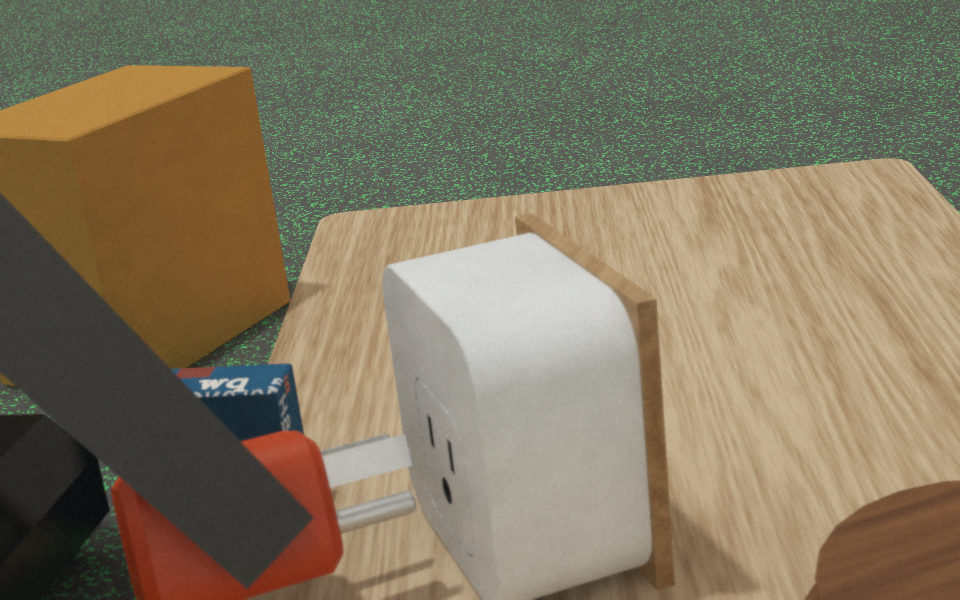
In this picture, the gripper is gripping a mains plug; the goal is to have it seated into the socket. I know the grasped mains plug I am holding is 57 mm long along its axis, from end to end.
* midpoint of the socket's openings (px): [443, 465]
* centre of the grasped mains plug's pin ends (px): [406, 473]
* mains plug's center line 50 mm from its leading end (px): [162, 540]
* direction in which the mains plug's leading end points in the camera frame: [0.91, -0.21, 0.34]
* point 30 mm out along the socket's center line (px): [302, 504]
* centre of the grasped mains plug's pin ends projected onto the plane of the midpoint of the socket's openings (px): [444, 462]
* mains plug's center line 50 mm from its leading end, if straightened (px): [161, 539]

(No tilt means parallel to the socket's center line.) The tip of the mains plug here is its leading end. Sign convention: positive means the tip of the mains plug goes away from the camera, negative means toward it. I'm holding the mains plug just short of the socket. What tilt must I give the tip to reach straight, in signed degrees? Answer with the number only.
-4

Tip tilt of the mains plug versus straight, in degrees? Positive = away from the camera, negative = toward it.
+4°

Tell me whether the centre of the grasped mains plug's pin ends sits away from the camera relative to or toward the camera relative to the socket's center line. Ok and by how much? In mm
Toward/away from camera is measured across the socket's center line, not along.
toward, 1.1 mm

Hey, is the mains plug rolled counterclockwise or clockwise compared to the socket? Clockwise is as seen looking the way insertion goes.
counterclockwise
